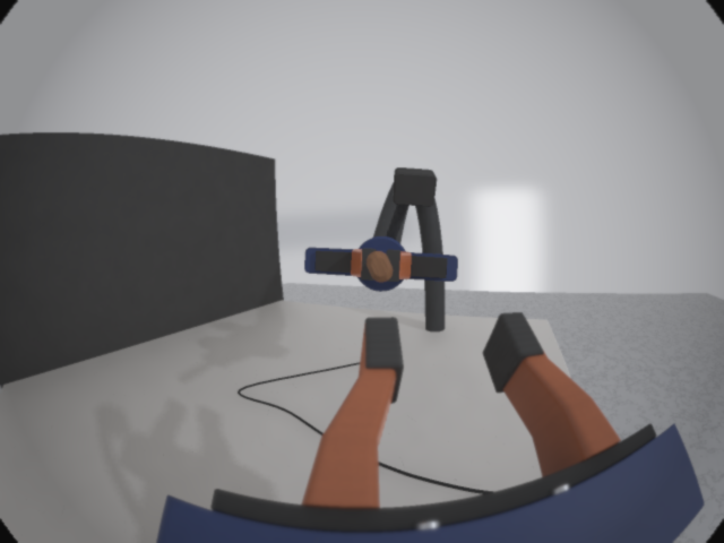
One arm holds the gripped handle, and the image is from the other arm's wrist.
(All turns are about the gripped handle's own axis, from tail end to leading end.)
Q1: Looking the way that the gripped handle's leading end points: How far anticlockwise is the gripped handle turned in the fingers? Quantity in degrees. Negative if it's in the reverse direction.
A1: -27
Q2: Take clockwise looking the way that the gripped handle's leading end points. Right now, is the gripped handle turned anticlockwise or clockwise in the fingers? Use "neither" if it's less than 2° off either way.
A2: clockwise
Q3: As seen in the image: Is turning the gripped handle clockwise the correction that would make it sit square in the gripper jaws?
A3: yes
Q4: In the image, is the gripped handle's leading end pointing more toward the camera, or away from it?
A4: toward
